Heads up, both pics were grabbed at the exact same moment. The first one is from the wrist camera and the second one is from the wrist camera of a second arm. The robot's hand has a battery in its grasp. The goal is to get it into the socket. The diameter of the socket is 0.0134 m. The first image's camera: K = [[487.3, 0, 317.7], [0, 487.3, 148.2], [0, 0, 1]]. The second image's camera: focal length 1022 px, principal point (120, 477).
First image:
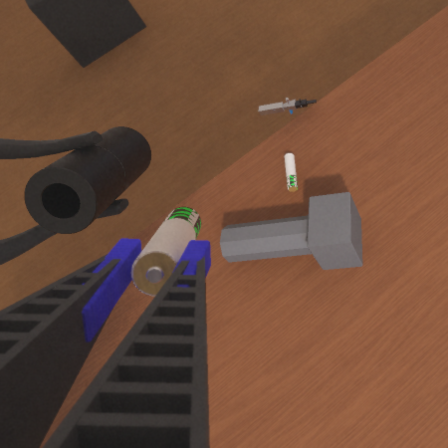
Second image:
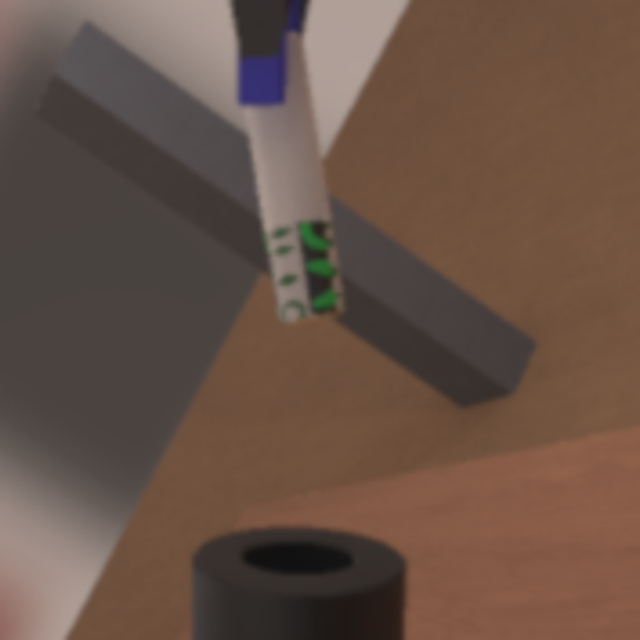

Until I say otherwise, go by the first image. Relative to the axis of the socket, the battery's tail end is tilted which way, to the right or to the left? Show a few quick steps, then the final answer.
Tip at (184, 223)
30 mm back along its center line: (166, 253)
If it were straight, that would be at (152, 274)
The difference has a component of 15.5 px to the right
At about 4.06 px/mm, that's 15.5 / 4.06 = 3.8 mm
Its tail end leans asin(3.8 / 30) = 7° that way, so its tip points to the left
Answer: right
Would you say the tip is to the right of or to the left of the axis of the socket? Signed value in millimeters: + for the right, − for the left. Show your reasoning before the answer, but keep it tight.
Tip at (184, 223), socket at (60, 201)
Gap along the axis ≈ 23.7 mm
Pushed straight in, it lands at (201, 194)
Its miss has a component of 141.9 px to the right
Scale that way ≈ 2.83 px/mm
Offset = 141.9 / 2.83 = 50.1 mm
Answer: 50.1
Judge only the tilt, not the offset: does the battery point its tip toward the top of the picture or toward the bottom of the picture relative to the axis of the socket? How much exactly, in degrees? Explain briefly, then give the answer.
Tip at (184, 223)
30 mm back along its center line: (166, 253)
If it were straight, that would be at (152, 274)
The difference has a component of 19.8 px toward the top of the picture
At about 3.64 px/mm, that's 19.8 / 3.64 = 5.4 mm
Its tail end leans asin(5.4 / 30) = 10° that way, so its tip points toward the bottom of the picture
Answer: down, 10 degrees
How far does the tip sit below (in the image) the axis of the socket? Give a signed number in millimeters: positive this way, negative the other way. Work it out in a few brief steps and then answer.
Tip at (184, 223), socket at (60, 201)
Gap along the axis ≈ 23.7 mm
Pushed straight in, it lands at (201, 194)
Its miss has a component of 7.0 px toward the top of the picture
Scale that way ≈ 2.65 px/mm
Offset = 7.0 / 2.65 = 2.6 mm
Answer: -2.6
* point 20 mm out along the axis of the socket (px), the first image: (28, 226)
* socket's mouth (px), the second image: (297, 555)
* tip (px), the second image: (312, 319)
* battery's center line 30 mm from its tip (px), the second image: (283, 132)
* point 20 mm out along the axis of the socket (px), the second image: (300, 392)
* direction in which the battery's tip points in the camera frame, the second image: [0.17, 0.98, 0.07]
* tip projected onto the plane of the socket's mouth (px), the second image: (309, 461)
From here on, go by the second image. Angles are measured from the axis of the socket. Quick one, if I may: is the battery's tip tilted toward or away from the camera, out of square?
Toward
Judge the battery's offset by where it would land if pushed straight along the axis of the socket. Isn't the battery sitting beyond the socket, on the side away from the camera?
Yes
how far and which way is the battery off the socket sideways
1.4 mm right
